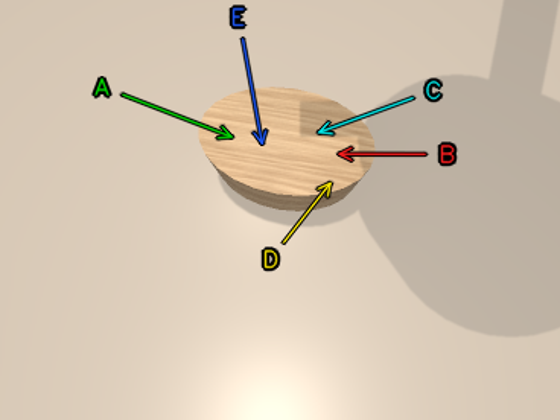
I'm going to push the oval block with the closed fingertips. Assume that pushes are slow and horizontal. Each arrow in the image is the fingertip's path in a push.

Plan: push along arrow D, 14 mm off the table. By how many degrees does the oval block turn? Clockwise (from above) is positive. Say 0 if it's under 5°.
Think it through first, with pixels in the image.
The push goes from (283, 242) to (330, 183).
In the image, it goes mostly up.
The center of mass is at (286, 155). Projected to the push's height, it's at (286, 160).
The push's line passes right of the center of mass.
Pushing up, right of the center of mass, turns it counterclockwise.
Answer: -34
